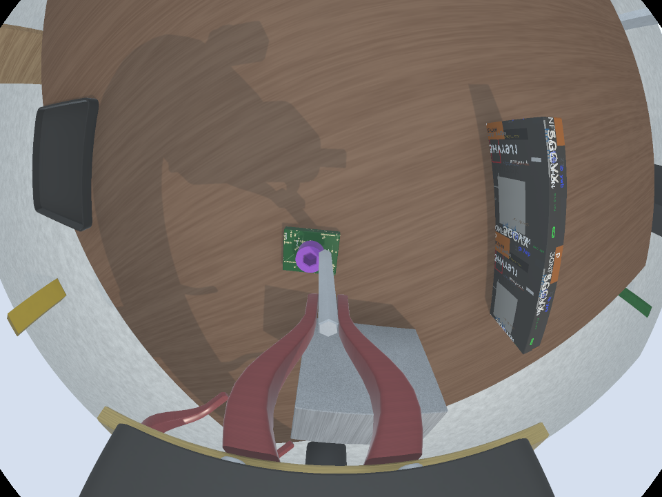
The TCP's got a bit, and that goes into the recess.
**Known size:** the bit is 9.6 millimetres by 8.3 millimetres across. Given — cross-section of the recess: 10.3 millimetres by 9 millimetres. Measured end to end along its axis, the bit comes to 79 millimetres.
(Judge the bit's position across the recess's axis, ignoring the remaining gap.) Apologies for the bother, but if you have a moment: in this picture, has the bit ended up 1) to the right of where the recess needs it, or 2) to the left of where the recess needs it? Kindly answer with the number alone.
1

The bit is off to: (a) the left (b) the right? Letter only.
b

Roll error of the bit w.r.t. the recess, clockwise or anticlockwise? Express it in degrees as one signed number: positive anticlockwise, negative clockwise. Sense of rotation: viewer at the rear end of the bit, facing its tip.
4

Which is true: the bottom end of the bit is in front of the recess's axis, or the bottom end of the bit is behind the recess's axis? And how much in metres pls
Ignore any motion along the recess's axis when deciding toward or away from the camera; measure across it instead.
0.0059 m in front

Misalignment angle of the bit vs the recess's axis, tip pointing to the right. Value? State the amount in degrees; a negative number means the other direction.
-3

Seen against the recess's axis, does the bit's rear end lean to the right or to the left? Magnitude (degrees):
3 degrees right

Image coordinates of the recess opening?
[309, 259]

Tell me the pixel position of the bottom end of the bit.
[324, 255]

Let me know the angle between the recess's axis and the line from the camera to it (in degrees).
24

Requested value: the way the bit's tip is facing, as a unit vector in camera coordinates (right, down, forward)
[-0.04, -0.35, 0.93]

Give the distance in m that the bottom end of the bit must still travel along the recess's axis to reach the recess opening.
0.0019 m

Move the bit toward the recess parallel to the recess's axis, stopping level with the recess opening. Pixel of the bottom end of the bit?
[325, 254]
